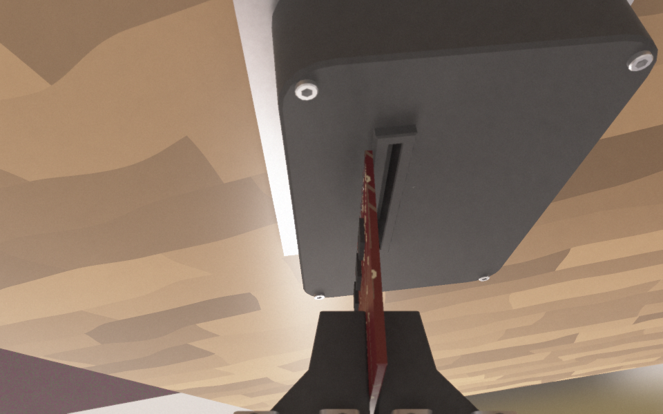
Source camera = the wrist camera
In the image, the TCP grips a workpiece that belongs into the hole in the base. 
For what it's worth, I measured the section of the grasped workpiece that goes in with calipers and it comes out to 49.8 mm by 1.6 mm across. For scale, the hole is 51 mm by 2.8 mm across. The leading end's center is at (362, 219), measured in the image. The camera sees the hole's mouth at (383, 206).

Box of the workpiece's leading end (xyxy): [355, 151, 372, 269]
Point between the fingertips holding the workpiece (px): (367, 325)
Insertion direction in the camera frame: [-0.12, -0.86, 0.50]
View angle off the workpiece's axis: 55°
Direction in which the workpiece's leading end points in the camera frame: [0.00, -0.80, 0.60]
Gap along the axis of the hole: 3.1 mm
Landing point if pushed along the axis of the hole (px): (360, 208)
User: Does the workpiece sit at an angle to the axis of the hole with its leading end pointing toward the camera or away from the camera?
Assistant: Away
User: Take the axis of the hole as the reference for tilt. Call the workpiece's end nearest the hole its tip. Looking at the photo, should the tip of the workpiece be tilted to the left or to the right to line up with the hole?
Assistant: To the left.
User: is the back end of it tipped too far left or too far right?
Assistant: left
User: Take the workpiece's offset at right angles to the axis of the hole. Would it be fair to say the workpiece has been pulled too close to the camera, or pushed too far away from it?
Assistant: pulled
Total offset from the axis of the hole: 5.9 mm
